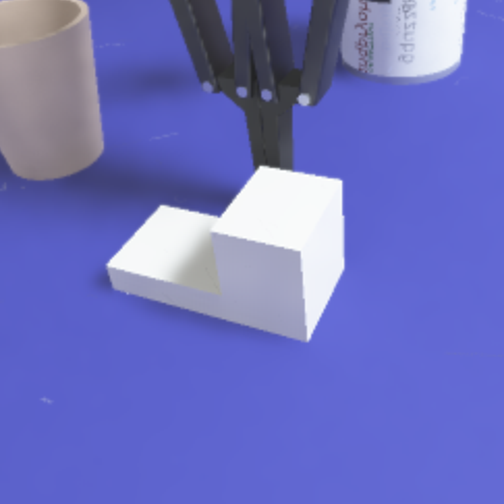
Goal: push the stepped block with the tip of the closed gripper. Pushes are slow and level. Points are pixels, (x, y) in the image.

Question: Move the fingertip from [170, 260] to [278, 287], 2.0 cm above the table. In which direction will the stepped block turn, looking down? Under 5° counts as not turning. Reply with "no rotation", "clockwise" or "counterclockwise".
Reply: counterclockwise

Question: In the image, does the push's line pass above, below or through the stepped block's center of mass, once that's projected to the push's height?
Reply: Below it

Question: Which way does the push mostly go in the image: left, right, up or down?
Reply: right
